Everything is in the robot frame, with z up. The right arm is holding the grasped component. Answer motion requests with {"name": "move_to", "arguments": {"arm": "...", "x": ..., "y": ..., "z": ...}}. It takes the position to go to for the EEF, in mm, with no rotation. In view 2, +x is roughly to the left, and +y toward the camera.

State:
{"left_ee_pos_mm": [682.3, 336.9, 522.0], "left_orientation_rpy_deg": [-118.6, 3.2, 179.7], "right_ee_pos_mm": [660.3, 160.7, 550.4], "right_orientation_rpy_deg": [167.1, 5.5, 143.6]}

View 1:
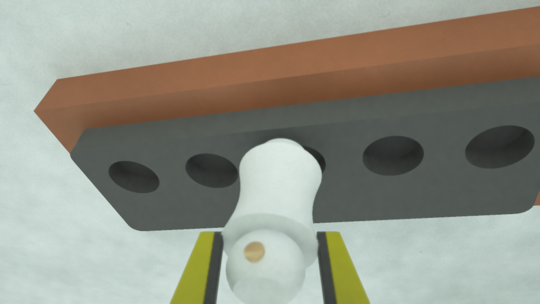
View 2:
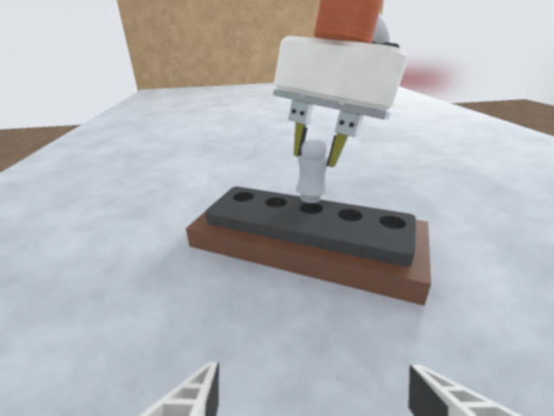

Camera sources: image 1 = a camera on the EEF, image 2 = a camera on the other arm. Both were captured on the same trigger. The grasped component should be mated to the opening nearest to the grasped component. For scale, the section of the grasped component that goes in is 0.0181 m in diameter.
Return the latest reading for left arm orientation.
[-118.6, 3.2, 179.7]
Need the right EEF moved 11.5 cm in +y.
{"name": "move_to", "arguments": {"arm": "right", "x": 660.3, "y": 275.7, "z": 550.4}}
